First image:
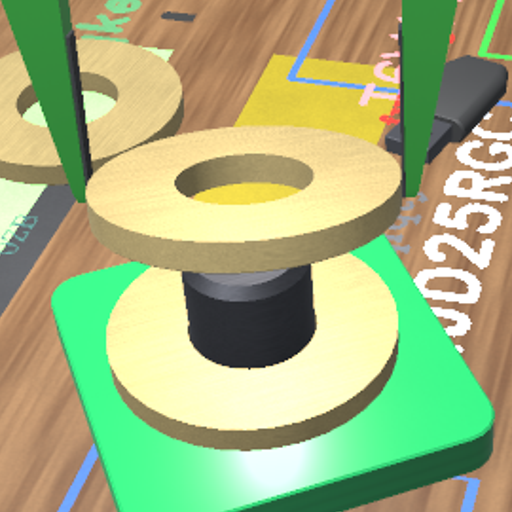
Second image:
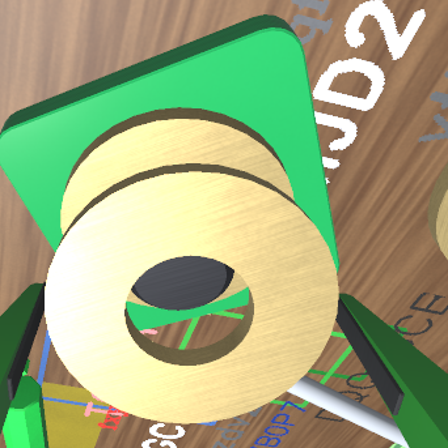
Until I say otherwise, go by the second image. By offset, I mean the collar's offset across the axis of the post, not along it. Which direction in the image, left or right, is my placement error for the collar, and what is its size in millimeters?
Right, 1.2 mm
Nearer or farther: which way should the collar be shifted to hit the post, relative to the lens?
Farther
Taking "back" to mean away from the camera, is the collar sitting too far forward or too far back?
too far forward
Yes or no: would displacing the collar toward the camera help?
No
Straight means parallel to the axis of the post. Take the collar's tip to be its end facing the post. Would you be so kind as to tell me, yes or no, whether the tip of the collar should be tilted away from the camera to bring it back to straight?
No
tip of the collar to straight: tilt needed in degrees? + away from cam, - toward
-15°
